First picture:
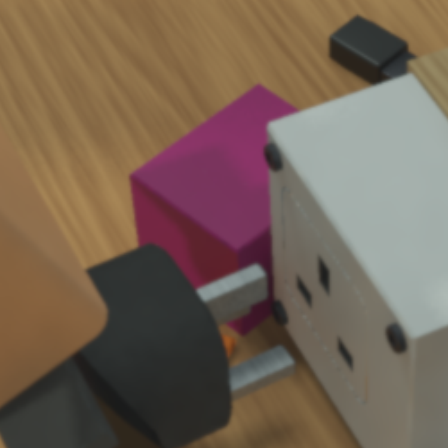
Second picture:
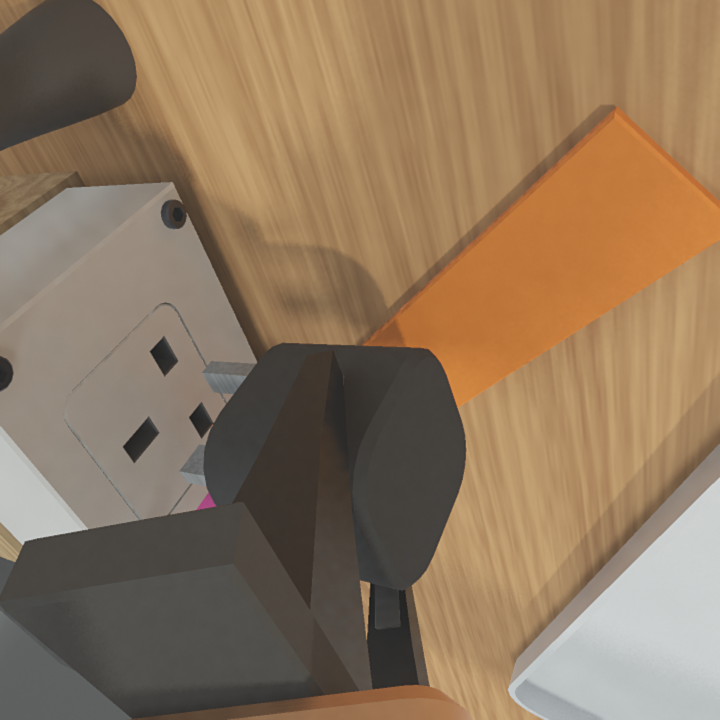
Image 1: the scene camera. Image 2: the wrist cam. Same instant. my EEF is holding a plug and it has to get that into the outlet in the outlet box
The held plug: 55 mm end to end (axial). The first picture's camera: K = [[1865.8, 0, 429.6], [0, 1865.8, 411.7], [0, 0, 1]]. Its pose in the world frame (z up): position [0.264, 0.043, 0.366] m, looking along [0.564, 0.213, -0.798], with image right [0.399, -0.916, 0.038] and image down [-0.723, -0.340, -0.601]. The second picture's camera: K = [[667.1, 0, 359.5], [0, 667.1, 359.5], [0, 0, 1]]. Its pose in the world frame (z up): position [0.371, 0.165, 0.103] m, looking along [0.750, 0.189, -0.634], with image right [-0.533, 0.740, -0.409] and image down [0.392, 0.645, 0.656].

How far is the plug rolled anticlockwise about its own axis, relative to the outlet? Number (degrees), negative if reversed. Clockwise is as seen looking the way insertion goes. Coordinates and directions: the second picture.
1

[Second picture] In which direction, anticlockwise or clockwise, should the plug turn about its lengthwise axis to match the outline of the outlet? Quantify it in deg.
1 degree clockwise
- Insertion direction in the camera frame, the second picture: [-0.88, -0.09, 0.48]

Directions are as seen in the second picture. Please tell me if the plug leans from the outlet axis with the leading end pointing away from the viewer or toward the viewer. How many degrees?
3 degrees away

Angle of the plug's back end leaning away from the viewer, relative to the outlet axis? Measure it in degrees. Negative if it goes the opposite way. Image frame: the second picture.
-3
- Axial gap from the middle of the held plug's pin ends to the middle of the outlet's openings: 13.3 mm
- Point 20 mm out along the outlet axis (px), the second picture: (225, 427)
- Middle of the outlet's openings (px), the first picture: (324, 296)
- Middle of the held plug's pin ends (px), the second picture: (209, 438)

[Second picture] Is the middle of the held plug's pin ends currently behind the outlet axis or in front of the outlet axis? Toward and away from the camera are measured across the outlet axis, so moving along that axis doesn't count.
Behind

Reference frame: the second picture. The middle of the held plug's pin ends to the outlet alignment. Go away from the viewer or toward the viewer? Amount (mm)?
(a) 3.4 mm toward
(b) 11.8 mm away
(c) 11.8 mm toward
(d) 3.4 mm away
a
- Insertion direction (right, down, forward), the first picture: [0.88, -0.36, 0.32]
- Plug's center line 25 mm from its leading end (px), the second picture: (295, 450)
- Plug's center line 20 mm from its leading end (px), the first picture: (189, 334)

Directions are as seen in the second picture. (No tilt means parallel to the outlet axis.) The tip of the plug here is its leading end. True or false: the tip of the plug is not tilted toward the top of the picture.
True

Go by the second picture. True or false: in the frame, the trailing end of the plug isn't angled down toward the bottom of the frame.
True
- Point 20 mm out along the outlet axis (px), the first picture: (247, 326)
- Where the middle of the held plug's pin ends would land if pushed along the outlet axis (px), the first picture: (315, 282)
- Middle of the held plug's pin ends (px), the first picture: (265, 301)
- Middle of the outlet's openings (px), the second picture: (160, 416)
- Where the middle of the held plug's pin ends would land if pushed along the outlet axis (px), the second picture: (168, 430)
